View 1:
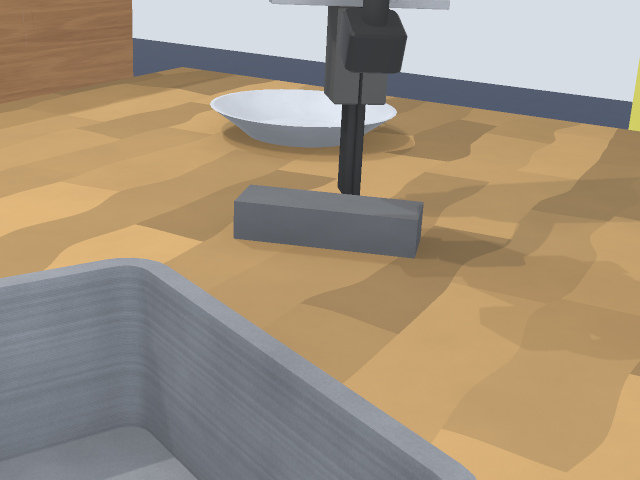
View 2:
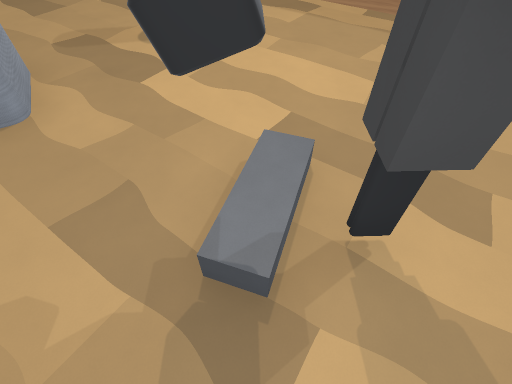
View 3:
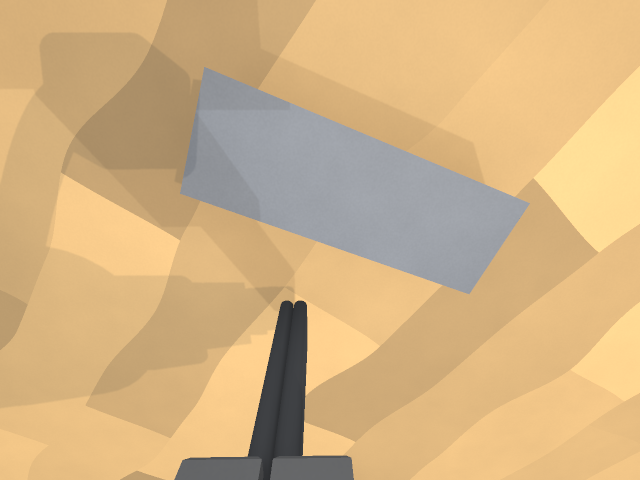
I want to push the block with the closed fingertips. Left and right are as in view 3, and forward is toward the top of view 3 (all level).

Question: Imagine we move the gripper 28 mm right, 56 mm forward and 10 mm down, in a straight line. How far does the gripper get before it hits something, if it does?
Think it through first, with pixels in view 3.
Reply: Path of the gripper's tip: [294, 321] to [360, 191]
Height above the table: 11 mm to 1 mm
After 33 mm, a finger hits the block at [340, 247].
Answer: About 33 mm

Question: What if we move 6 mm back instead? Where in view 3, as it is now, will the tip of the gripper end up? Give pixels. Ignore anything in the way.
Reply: [295, 331]

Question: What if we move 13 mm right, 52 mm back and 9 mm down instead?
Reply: [323, 389]

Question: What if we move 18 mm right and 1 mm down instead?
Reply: [336, 319]
